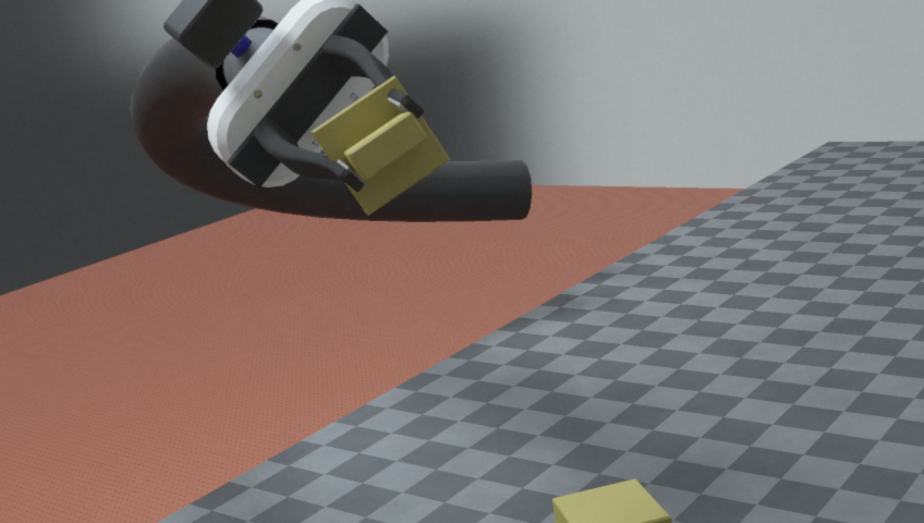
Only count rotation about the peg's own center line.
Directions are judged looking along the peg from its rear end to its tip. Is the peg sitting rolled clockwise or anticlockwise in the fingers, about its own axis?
Anticlockwise
